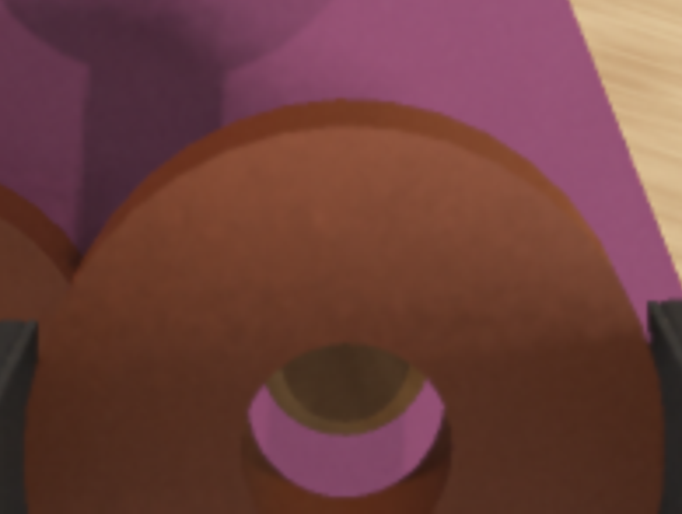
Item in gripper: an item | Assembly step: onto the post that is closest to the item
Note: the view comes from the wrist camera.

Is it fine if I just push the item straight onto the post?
Yes. It's lined up and straight, so guide it straight on.
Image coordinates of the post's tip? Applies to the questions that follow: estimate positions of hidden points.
(345, 356)
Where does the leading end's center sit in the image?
(346, 397)
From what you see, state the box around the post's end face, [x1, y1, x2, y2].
[280, 291, 410, 422]
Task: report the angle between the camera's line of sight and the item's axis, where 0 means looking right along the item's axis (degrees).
23 degrees
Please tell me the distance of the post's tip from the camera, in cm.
13.7 cm
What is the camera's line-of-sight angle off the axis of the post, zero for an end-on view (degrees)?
22 degrees
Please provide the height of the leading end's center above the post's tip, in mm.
7.4 mm
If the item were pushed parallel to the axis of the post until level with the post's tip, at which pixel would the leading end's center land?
(345, 357)
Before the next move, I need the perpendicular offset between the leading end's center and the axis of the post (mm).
0.1 mm
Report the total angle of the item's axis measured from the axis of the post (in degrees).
0 degrees
